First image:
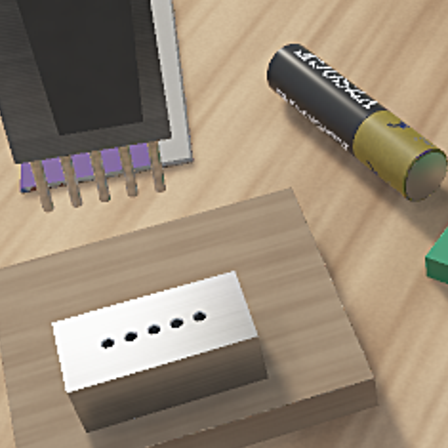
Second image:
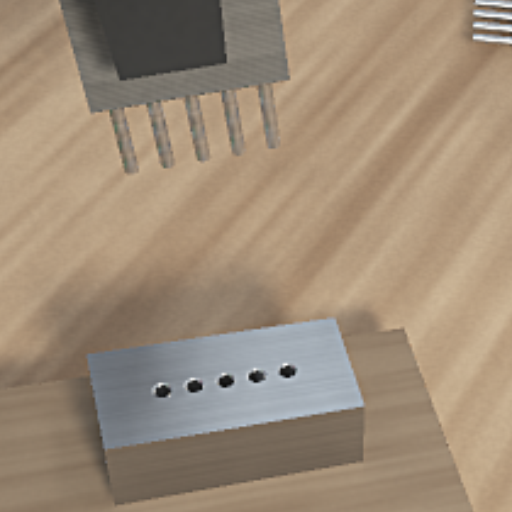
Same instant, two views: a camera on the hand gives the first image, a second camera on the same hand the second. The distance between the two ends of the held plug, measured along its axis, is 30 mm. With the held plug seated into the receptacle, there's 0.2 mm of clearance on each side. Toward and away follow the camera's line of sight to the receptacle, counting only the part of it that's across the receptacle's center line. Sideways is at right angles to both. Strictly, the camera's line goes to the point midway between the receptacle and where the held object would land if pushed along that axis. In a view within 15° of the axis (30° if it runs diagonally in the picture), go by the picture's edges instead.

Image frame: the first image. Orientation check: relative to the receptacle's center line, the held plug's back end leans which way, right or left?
right
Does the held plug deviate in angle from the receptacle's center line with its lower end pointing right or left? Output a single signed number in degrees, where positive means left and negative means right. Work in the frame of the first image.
6
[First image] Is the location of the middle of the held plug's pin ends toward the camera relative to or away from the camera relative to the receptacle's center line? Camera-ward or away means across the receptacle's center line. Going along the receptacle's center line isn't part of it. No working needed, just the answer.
toward
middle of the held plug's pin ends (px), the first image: [105, 198]
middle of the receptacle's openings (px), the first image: [153, 329]
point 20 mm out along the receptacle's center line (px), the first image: [117, 229]
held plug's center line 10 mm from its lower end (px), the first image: [90, 132]
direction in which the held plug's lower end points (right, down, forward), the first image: [-0.02, 0.62, 0.78]
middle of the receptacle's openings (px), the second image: [225, 380]
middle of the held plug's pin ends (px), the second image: [203, 157]
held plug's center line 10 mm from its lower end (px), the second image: [186, 72]
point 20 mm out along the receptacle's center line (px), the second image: [214, 245]
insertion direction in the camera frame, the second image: [-0.11, 0.64, 0.76]
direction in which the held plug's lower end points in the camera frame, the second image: [-0.02, 0.62, 0.78]
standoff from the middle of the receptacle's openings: 28.3 mm
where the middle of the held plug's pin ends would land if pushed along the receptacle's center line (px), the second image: [219, 356]
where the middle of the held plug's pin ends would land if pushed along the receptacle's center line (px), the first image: [158, 347]
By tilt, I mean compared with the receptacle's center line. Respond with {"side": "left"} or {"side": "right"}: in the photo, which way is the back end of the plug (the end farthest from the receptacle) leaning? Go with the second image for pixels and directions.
{"side": "left"}
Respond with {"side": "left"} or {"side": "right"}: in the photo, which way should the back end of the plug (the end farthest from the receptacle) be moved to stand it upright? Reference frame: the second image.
{"side": "right"}
